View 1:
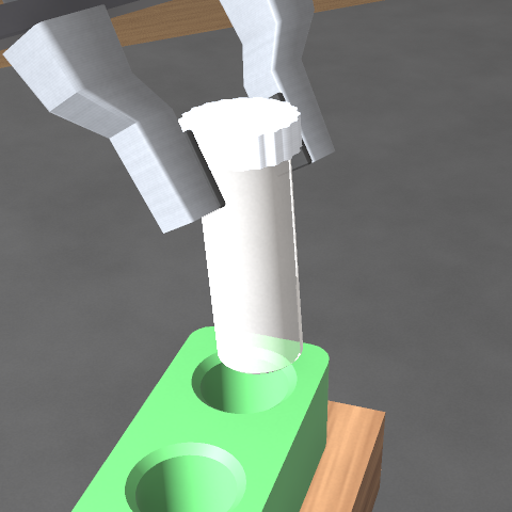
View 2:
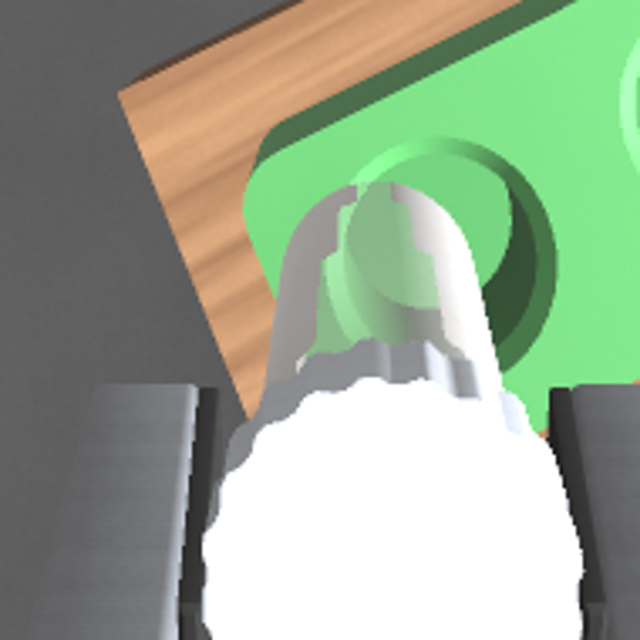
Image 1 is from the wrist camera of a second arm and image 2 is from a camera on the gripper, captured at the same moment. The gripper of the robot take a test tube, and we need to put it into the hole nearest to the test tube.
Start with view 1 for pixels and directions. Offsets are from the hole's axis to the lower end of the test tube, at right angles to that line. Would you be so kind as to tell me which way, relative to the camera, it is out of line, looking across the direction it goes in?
Away from the camera
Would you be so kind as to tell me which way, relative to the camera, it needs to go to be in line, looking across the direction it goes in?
Toward the camera
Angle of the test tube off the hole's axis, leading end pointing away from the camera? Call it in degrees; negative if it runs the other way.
-5
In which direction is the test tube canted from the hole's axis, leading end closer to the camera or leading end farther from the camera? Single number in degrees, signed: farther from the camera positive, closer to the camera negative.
-5
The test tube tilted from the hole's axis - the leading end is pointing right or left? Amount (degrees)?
3° right
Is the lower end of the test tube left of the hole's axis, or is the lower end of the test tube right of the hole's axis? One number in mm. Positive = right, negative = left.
4
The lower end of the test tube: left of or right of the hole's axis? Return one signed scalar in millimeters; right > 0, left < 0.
4
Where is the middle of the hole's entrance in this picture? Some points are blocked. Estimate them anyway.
(244, 378)
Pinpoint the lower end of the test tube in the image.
(260, 352)
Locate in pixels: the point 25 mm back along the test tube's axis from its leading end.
(252, 262)
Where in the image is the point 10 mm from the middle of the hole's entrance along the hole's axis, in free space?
(243, 345)
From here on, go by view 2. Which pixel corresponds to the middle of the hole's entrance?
(441, 261)
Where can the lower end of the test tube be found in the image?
(377, 281)
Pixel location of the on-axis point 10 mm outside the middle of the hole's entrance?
(448, 283)
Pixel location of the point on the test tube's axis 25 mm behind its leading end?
(381, 375)
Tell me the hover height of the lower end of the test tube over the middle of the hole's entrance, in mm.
3
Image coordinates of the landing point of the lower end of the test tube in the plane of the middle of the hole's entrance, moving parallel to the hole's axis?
(376, 274)
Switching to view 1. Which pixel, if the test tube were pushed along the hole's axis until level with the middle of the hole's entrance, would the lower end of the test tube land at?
(260, 363)
